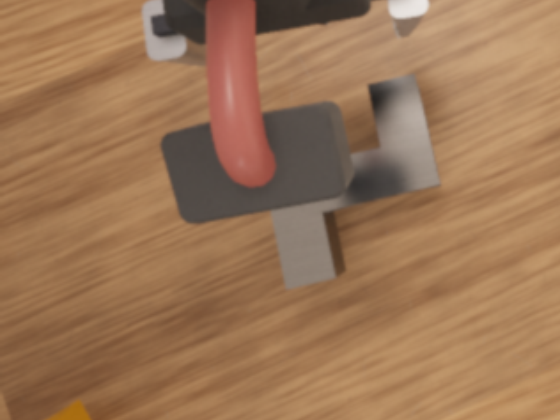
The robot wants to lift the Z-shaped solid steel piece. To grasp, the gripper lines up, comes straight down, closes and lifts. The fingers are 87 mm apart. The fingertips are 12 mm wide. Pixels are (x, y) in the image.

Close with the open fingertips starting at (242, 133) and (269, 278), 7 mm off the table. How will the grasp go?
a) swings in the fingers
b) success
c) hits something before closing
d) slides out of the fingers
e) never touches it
e
